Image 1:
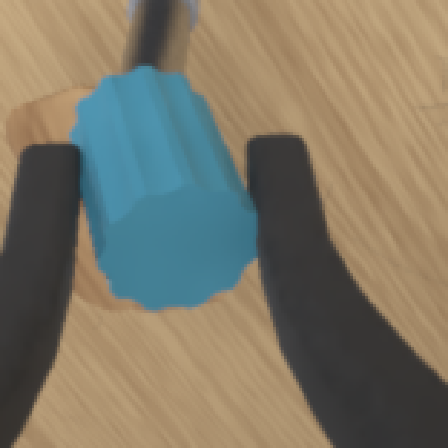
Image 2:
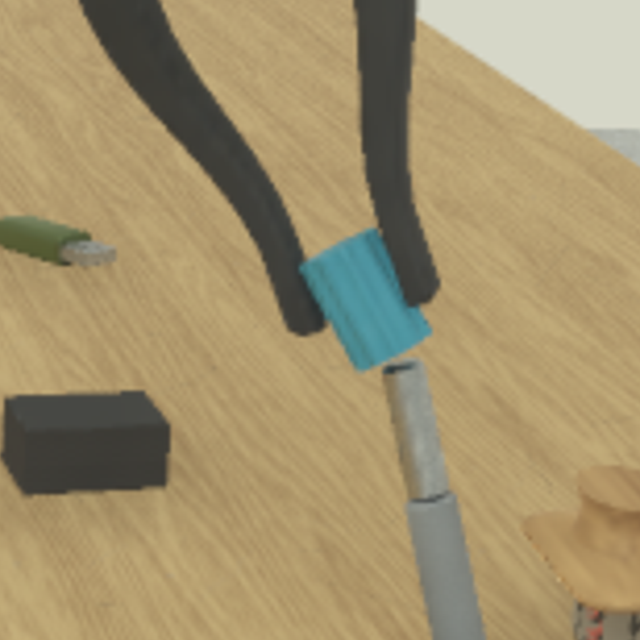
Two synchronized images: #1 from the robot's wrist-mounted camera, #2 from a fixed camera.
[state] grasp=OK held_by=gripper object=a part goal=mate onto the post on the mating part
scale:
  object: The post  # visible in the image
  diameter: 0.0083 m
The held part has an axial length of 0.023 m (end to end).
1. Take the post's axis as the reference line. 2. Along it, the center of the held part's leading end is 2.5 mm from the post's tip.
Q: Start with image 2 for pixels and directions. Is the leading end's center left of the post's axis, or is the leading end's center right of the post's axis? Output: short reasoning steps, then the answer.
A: Leading end at x=394, y=351, post at x=401, y=361
Gap along the axis ≈ 2.5 mm
Pushed straight on, it lands at x=397, y=364
Its miss has a component of 4.5 px left
Scale that way ≈ 5.38 px/mm
Offset = 4.5 / 5.38 = 0.8 mm
=> left
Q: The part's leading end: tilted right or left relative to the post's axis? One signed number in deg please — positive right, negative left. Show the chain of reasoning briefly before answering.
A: Leading end at x=394, y=351
20 mm back along its center line: x=344, y=259
If it were straight, that would be at x=373, y=249
The difference has a component of 30.3 px left
At about 5.43 px/mm, that's 30.3 / 5.43 = 5.6 mm
Its rear end leans asin(5.6 / 20) = 16° that way, so its leading end points right
=> 16
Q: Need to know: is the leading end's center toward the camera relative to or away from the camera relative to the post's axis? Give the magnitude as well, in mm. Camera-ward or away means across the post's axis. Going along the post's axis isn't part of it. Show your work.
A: Image 2: leading end at x=394, y=351, post at x=401, y=361
Image 1: leading end at x=139, y=126, post at x=141, y=128
Let g be the gap along the axis, d the offset away from image 2's camera, and s the offset to the right in image 2
s ≈ -0.8 mm
In image 2 it looks 2.1 mm out along the axis: 0.98 g + 0.19 d = 2.1
In image 1 it looks -0.2 mm out along the axis: 0.6 g + 0.69 d + 0.41 s = -0.2
Solving: g = 2.5 mm, d = -2.0 mm
=> toward, 2.0 mm
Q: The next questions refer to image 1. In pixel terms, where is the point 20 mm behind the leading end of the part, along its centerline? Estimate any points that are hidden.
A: x=175, y=233
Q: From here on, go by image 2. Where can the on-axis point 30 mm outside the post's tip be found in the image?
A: x=369, y=208
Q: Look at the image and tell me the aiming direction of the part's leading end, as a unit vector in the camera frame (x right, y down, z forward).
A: [0.44, 0.88, 0.14]
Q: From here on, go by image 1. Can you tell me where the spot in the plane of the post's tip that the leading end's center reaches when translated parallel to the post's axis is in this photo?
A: x=142, y=114
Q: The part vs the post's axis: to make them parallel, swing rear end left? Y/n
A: yes
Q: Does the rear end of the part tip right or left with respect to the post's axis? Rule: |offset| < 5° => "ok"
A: right
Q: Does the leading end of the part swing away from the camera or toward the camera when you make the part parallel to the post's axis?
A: toward
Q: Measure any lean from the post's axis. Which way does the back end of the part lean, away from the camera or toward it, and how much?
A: Toward the camera, 5 degrees.
